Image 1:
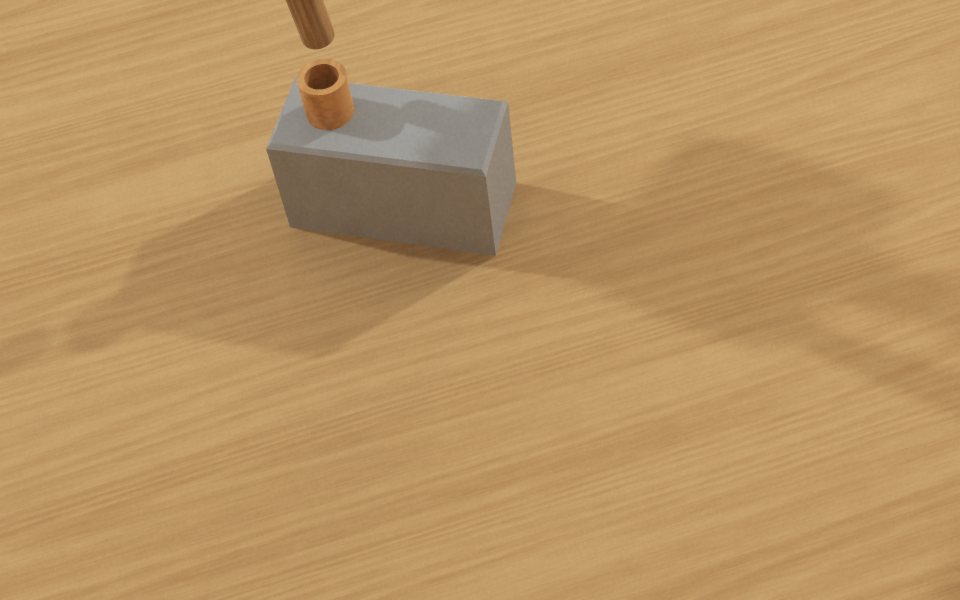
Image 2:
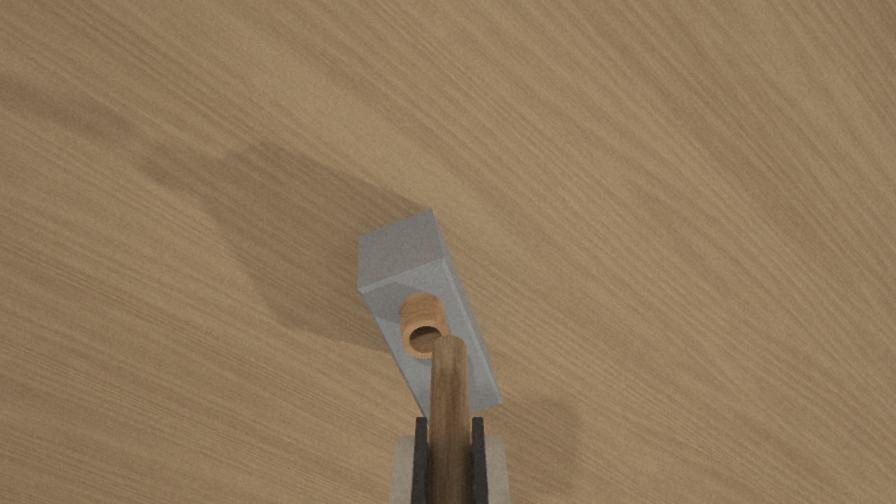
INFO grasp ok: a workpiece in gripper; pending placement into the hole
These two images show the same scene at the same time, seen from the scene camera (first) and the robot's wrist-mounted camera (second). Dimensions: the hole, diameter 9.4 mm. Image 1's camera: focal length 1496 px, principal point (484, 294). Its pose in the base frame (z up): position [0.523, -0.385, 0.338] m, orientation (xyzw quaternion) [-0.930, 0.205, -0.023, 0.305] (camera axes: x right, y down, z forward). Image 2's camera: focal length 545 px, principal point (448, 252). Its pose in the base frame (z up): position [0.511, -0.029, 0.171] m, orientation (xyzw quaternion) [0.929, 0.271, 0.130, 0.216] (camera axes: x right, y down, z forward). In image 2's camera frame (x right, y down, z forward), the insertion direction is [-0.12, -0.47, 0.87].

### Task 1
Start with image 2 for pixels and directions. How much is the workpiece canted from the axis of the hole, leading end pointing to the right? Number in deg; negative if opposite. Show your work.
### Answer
Leading end at (449, 348)
30 mm back along its center line: (449, 437)
If it were straight, that would be at (466, 436)
The difference has a component of 17.3 px to the left
At about 4.67 px/mm, that's 17.3 / 4.67 = 3.7 mm
Its back end leans asin(3.7 / 30) = 7° that way, so its leading end points to the right
Answer: 7
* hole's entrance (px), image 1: (321, 76)
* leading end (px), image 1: (318, 35)
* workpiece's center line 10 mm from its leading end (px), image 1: (308, 11)
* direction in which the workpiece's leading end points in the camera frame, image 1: [0.14, 0.48, 0.86]
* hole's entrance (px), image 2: (425, 339)
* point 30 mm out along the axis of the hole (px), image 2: (437, 419)
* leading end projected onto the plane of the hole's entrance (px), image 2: (445, 328)
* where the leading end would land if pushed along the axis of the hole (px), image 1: (323, 59)

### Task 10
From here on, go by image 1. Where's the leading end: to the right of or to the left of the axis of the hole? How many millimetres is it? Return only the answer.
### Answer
right, 1.7 mm
